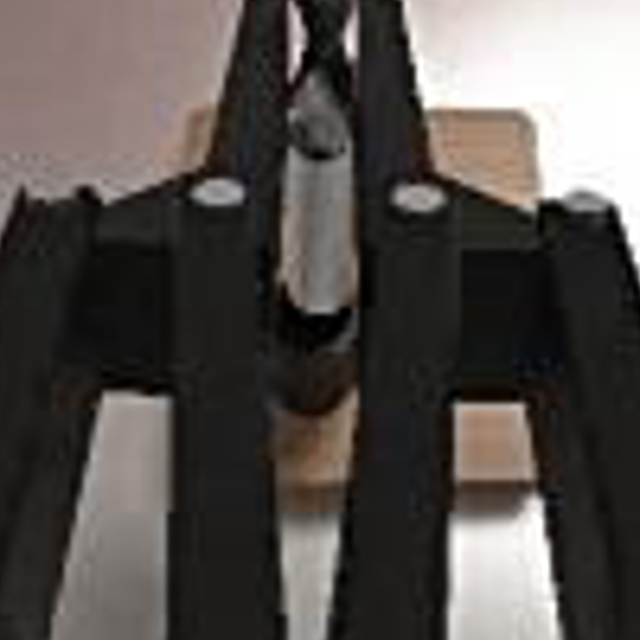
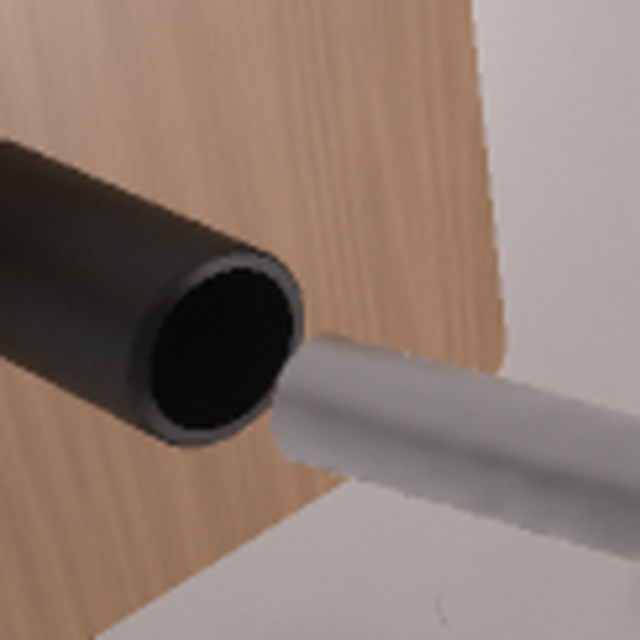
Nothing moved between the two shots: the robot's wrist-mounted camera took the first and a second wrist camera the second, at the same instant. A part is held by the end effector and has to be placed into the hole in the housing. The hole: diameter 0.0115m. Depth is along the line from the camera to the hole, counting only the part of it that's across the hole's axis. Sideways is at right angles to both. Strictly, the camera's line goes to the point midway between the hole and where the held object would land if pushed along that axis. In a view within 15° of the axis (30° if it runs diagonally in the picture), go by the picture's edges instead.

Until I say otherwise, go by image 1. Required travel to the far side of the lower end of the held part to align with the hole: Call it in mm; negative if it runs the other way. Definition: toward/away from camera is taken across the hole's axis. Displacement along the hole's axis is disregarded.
-0.5

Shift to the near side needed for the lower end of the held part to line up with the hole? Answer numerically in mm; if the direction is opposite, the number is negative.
0.5

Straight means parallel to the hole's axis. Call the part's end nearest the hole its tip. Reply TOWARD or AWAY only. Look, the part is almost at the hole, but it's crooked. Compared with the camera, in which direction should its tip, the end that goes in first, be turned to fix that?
AWAY

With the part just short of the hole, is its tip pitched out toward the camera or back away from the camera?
Out toward the camera

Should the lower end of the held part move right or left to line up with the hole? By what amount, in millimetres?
left, 1.0 mm

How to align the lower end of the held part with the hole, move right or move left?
left
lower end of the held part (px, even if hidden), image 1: (320, 291)
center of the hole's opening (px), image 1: (312, 313)
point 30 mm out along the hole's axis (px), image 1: (314, 229)
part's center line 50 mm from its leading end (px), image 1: (320, 61)
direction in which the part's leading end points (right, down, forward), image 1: [0.03, 0.68, 0.73]
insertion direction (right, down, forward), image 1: [0.02, 0.53, 0.85]
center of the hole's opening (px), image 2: (223, 349)
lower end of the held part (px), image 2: (305, 394)
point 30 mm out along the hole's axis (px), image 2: (552, 507)
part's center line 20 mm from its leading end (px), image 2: (565, 467)
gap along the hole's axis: 7.3 mm
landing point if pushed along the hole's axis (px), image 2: (232, 359)
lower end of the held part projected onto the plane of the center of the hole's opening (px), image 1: (319, 310)
